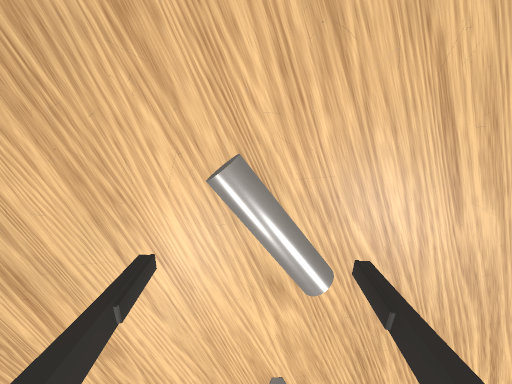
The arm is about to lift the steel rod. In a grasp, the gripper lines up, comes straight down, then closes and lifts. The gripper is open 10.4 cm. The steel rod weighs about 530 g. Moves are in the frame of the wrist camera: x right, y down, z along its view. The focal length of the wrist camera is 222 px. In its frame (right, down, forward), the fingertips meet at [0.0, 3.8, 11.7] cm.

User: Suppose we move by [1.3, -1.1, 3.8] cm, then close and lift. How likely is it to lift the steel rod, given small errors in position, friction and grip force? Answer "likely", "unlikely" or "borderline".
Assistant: borderline

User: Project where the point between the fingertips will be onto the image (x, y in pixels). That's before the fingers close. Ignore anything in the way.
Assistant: [273, 231]

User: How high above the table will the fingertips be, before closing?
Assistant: 1.6 cm
